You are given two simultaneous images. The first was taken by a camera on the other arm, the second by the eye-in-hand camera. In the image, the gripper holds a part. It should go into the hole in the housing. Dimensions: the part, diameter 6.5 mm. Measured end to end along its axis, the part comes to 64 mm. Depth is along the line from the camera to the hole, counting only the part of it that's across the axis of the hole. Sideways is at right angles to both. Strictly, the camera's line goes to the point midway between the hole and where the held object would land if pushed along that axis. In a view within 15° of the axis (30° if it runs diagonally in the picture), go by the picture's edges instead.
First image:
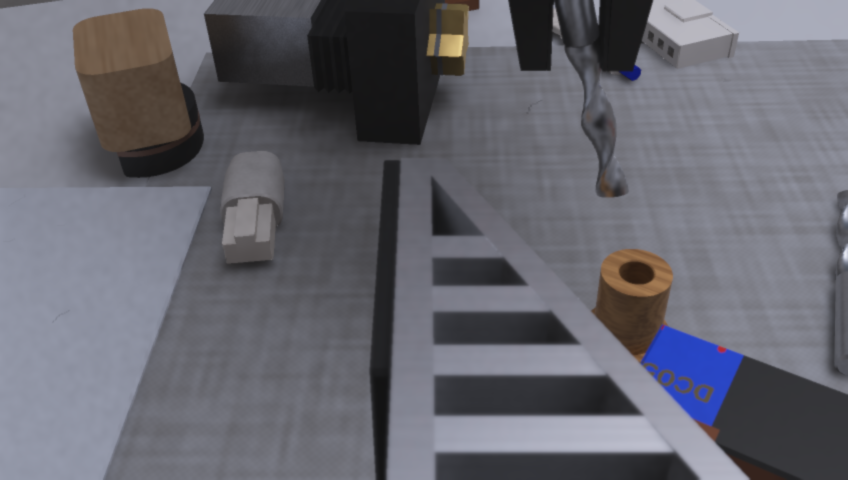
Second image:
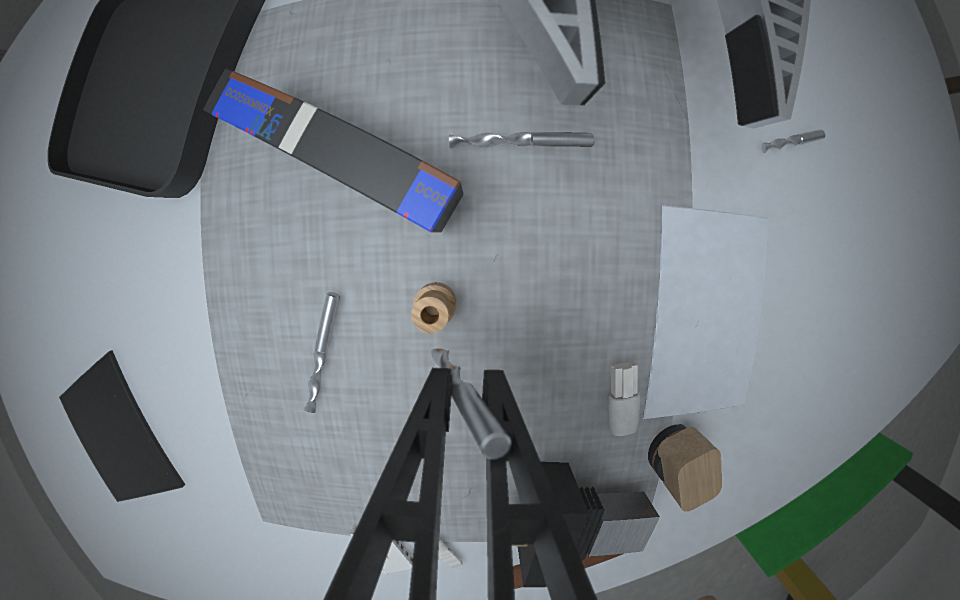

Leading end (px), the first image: (612, 192)
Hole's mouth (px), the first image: (636, 271)
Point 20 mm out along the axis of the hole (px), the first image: (650, 192)
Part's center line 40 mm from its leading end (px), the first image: (576, 14)
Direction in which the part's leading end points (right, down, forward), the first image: [0.29, 0.74, 0.61]
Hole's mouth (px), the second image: (429, 315)
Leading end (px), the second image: (439, 352)
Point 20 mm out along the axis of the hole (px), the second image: (423, 328)
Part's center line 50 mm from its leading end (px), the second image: (478, 417)
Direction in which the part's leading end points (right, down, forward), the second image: [-0.28, -0.18, 0.94]
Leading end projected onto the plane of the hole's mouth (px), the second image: (442, 342)
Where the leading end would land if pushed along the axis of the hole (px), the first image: (606, 237)
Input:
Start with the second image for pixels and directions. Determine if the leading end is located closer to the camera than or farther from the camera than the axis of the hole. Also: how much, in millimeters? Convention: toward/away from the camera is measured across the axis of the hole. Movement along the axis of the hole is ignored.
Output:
Farther, 8.5 mm
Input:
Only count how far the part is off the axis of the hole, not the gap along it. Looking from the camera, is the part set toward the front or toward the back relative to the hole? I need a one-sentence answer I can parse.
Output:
It is set toward the back.
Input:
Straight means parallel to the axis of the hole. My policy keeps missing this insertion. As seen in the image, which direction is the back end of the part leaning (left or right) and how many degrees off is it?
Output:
Right, 14 degrees
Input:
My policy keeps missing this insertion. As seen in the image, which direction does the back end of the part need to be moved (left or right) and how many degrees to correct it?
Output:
Left, 14 degrees
